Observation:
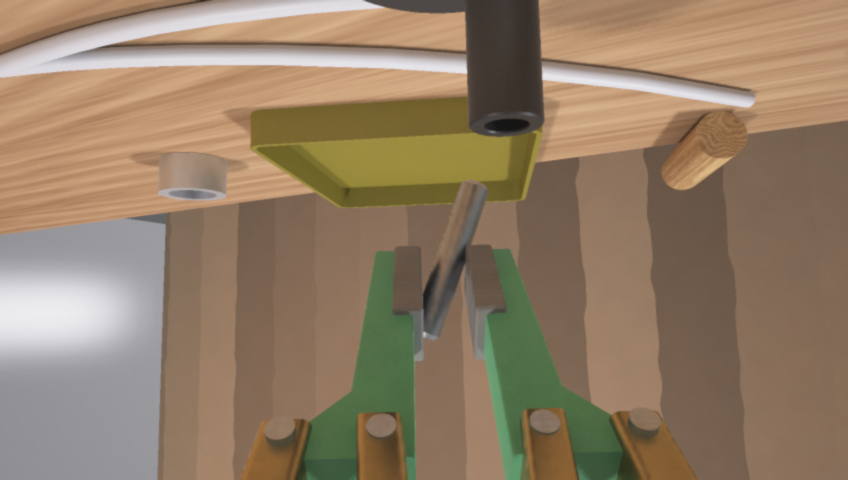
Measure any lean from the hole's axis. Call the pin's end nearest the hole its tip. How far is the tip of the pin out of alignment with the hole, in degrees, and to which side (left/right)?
20 degrees, right
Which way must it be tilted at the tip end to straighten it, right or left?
left
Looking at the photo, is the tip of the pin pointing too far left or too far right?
It's pointing too far right.
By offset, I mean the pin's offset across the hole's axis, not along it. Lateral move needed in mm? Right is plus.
7 mm
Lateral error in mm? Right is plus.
-7 mm
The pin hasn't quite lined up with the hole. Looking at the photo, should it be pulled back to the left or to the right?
It should be pulled back to the right.
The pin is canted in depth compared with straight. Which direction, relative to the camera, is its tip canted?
Away from the camera
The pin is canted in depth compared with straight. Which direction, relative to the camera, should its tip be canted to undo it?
Toward the camera
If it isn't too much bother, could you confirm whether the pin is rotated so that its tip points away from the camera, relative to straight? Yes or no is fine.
Yes
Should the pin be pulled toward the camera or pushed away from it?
pulled
